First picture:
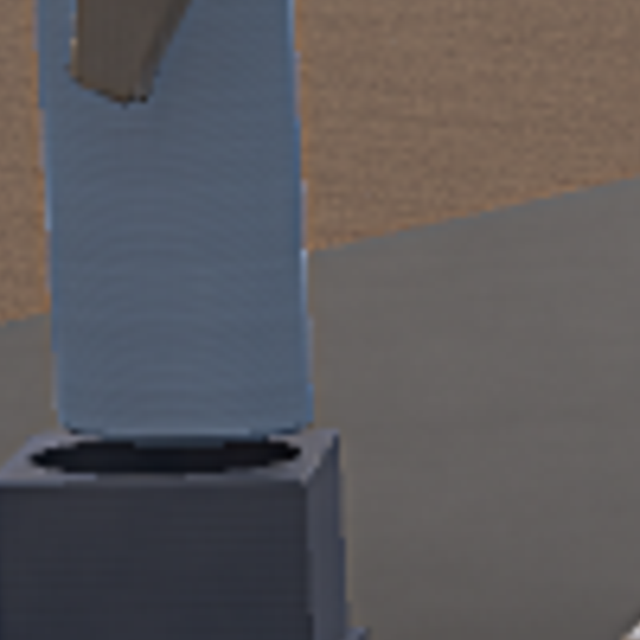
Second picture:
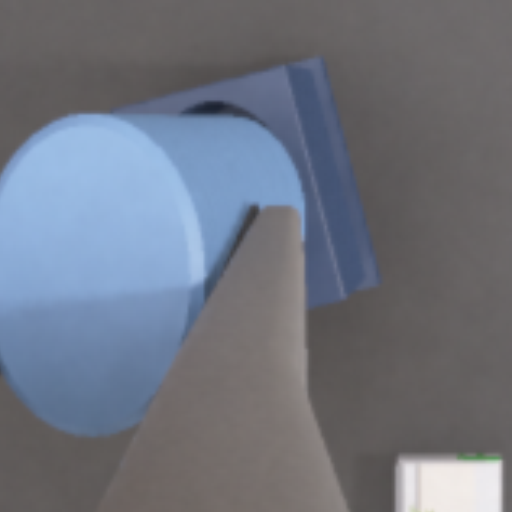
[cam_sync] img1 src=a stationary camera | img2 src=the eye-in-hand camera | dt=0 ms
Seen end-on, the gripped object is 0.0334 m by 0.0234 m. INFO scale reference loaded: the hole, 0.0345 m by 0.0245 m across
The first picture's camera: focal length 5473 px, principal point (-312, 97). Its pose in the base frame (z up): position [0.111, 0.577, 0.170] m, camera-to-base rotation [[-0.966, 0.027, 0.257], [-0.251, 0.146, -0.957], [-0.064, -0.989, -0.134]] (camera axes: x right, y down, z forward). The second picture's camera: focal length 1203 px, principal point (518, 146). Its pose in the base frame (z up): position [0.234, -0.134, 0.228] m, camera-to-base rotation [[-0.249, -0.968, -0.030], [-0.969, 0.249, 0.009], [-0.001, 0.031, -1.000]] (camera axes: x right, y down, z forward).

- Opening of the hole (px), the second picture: (227, 204)
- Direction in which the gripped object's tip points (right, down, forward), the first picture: [0.06, 0.99, 0.11]
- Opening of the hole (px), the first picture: (164, 455)
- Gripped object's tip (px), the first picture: (184, 428)
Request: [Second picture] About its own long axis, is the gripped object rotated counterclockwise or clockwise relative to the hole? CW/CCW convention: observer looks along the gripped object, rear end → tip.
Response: Clockwise
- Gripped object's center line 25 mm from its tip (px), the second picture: (196, 234)
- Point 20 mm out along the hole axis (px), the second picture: (194, 215)
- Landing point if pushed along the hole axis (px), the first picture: (186, 453)
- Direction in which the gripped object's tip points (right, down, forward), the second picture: [-0.02, -0.02, 1.00]
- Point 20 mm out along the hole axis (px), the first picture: (155, 297)
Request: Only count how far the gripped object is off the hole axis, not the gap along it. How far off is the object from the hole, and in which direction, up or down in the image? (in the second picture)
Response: 2.2 mm down
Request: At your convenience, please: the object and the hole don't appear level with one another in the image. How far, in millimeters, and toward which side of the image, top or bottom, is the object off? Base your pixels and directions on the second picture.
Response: Toward the bottom, 2.2 mm
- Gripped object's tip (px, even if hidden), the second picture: (233, 220)
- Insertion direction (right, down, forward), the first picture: [0.06, 0.99, 0.13]
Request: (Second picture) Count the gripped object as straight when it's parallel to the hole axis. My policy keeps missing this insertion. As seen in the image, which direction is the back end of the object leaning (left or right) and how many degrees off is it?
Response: Right, 2 degrees
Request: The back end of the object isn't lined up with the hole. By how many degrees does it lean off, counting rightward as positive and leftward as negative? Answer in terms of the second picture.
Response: +2°
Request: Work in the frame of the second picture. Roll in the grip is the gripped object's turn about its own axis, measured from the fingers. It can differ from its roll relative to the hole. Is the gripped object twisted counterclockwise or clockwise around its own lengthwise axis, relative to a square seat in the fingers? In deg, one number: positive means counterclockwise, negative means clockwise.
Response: 0
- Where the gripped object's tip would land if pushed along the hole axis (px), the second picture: (238, 218)
